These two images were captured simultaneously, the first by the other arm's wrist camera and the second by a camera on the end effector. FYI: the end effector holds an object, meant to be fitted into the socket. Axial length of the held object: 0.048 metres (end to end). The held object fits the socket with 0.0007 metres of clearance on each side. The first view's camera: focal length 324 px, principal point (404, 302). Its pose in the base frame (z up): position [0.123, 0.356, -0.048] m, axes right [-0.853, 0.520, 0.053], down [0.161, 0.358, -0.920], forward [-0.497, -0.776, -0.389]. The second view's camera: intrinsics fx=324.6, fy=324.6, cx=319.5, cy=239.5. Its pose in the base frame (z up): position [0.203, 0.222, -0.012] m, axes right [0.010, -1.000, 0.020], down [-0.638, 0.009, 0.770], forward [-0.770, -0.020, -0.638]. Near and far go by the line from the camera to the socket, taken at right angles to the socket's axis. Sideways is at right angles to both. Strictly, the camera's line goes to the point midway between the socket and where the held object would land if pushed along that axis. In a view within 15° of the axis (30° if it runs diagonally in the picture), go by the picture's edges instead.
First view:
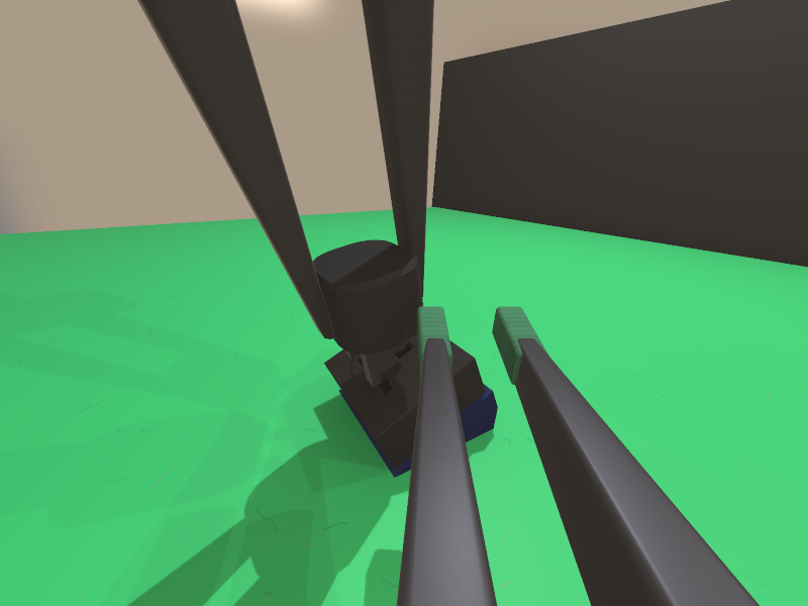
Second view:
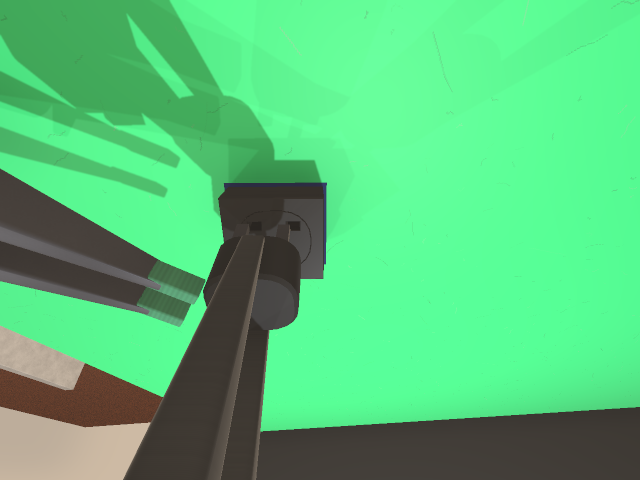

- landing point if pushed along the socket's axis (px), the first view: (388, 368)
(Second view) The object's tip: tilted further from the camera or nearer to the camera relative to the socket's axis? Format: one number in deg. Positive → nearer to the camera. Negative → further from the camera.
13
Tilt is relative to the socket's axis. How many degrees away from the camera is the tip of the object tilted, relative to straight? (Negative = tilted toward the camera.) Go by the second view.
-13°
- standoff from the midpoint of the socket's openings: 0.0079 m
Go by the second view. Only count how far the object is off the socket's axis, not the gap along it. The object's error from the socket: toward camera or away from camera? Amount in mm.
Toward camera, 2.6 mm.
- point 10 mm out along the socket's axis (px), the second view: (272, 248)
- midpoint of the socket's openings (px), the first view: (390, 359)
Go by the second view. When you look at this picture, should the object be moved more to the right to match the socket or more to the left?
right
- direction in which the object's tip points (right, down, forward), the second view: [0.00, -0.61, 0.79]
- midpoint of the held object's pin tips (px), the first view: (381, 357)
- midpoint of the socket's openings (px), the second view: (274, 241)
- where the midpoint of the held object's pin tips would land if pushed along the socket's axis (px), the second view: (267, 235)
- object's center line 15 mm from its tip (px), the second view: (261, 258)
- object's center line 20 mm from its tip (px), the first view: (373, 320)
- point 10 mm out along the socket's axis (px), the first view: (383, 345)
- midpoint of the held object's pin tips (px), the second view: (265, 240)
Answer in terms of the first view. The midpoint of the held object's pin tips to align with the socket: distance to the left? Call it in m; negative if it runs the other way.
-0.0032
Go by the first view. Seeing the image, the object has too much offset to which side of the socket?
The left
